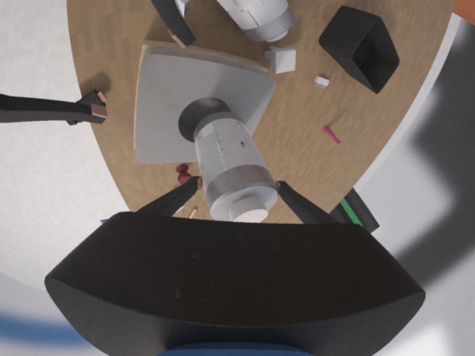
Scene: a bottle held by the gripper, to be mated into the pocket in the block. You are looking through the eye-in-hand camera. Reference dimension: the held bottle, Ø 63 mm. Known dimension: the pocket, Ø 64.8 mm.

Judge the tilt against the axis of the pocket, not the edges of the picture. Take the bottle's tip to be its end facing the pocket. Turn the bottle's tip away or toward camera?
toward

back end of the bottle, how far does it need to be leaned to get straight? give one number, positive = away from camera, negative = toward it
+1.6°

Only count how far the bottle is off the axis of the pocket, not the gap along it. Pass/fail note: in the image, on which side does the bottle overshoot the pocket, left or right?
Right

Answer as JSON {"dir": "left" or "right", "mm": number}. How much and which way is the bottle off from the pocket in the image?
{"dir": "right", "mm": 9.2}

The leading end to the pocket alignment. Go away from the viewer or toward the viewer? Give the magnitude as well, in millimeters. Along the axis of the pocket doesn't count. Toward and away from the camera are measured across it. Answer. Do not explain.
toward, 18.1 mm

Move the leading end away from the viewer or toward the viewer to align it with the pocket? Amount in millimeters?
toward, 18.1 mm

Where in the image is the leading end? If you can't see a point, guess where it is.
(219, 133)

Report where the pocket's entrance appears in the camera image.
(205, 121)

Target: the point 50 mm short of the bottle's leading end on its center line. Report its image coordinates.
(230, 162)

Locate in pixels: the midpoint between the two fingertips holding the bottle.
(238, 183)

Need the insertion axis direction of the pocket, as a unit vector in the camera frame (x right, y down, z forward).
[-0.36, -0.74, 0.56]

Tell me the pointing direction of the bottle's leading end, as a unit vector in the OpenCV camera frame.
[-0.28, -0.76, 0.59]

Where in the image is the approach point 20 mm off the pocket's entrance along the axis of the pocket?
(210, 131)

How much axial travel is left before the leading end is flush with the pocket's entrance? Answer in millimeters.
8.5 mm

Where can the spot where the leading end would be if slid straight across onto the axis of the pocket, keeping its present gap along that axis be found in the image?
(207, 125)

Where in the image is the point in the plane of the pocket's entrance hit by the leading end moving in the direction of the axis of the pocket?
(217, 129)
